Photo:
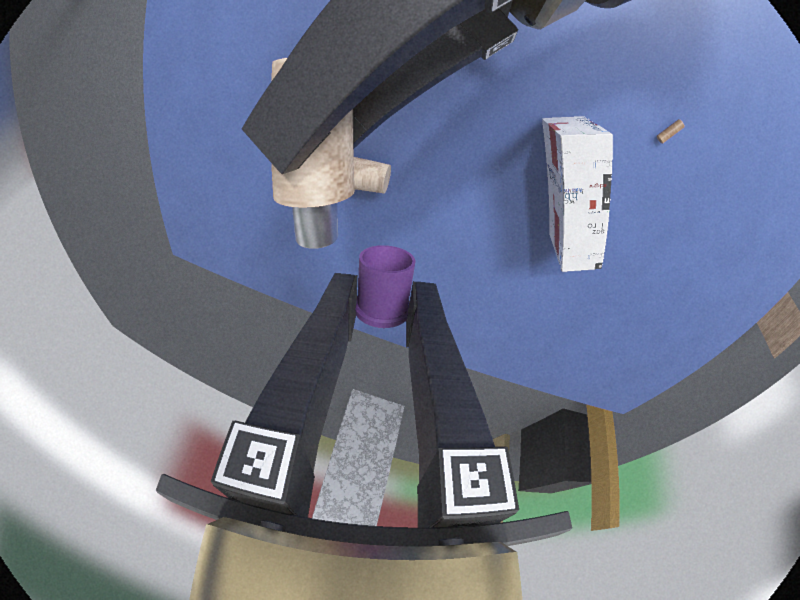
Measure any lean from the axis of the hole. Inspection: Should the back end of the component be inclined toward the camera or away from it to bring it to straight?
The back end should be inclined 3° away from the camera.
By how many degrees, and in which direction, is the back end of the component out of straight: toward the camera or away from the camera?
3°, toward the camera
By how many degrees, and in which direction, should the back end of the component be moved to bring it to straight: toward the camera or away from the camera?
3°, away from the camera
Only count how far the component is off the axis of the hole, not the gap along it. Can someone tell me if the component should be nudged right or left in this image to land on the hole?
It should be nudged right.
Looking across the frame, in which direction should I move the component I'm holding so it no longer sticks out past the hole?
To the right.
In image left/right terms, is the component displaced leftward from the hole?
Yes
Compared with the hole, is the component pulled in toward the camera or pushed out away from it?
Pushed out
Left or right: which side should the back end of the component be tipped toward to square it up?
Right
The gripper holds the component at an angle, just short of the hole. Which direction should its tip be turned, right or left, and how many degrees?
Left, 3 degrees
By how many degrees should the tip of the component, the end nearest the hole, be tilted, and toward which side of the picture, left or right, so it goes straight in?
3° to the left
